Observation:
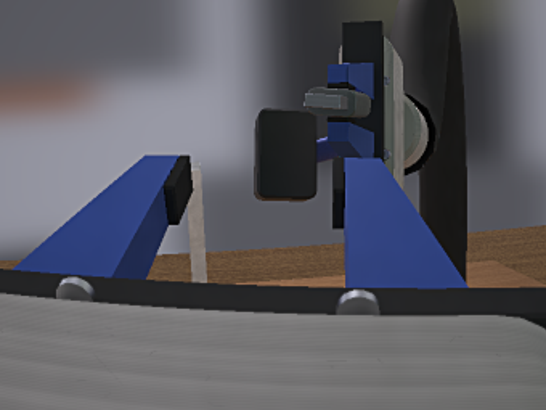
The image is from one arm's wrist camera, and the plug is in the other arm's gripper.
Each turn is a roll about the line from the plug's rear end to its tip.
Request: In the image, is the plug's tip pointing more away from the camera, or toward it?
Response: toward
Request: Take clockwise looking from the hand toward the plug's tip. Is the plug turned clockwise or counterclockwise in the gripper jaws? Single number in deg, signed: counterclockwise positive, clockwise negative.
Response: 6
